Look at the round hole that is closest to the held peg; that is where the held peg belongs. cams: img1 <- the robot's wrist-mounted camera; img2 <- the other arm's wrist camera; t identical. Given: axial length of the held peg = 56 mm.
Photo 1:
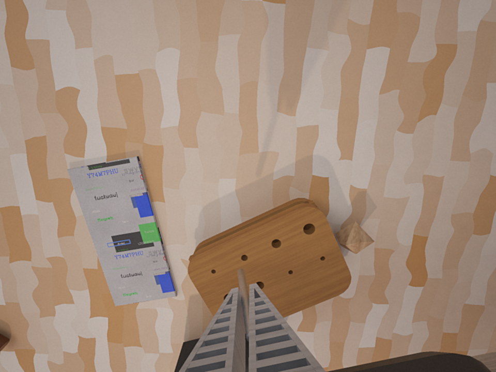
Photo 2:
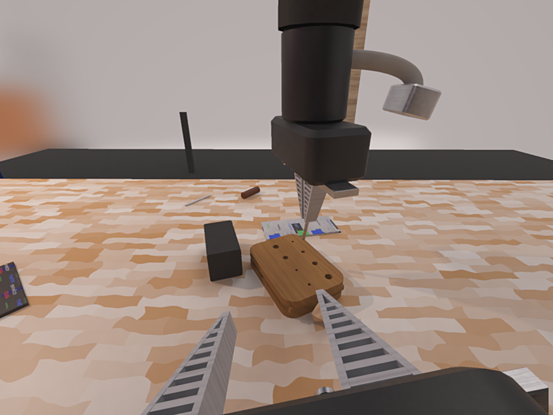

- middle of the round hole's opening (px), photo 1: (244, 257)
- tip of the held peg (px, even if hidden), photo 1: (240, 271)
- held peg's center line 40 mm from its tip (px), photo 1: (247, 311)
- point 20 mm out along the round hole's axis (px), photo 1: (243, 275)
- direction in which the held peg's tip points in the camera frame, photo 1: [-0.10, -0.11, 0.99]
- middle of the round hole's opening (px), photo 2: (303, 251)
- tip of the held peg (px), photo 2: (303, 239)
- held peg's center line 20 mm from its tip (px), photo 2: (306, 225)
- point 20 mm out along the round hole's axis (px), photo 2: (303, 237)
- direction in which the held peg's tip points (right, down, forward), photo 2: [-0.12, 0.85, 0.51]
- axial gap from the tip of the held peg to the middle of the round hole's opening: 15.5 mm
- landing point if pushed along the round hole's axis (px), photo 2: (302, 250)
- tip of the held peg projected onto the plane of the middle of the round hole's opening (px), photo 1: (241, 258)
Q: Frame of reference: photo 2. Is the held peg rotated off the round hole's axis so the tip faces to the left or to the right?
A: left
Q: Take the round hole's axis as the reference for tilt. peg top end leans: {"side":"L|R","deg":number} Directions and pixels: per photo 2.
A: {"side":"R","deg":8}
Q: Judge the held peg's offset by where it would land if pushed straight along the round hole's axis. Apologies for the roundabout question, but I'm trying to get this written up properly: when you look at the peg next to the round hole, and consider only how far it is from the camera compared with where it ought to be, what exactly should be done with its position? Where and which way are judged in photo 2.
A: Move it closer to the camera
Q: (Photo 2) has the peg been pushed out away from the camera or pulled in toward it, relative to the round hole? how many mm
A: pushed out away from the camera, 1.8 mm
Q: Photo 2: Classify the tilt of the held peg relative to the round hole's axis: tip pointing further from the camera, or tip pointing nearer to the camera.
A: further
